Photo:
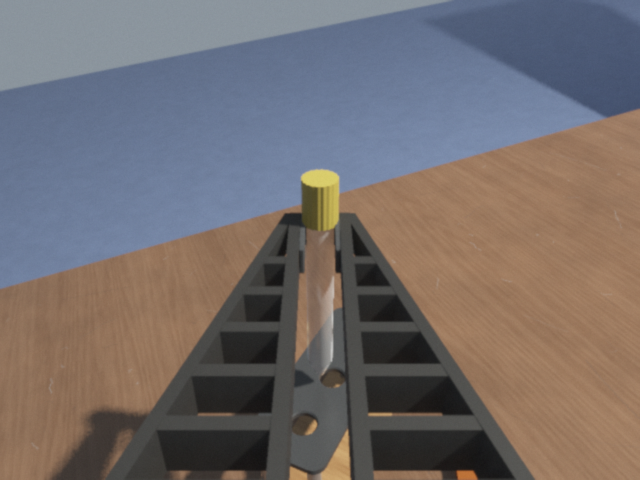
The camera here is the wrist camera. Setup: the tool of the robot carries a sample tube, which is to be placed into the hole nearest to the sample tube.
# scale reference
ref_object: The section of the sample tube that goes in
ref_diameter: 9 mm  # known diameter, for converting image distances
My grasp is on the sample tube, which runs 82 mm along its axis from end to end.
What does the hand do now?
Tilt the sample tube's back end 3 degrees to the left, pivoting on its leading end. Move the sample tube 4.5 mm to the right and 2.3 mm away from the viewer. Then push it straight in.
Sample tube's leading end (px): (320, 373)
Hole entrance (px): (332, 377)
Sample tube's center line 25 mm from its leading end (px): (320, 323)
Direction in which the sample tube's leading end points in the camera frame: [0.00, 0.83, 0.55]
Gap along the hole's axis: 4.7 mm
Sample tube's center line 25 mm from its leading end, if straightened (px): (316, 323)
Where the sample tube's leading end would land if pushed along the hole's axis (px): (320, 382)
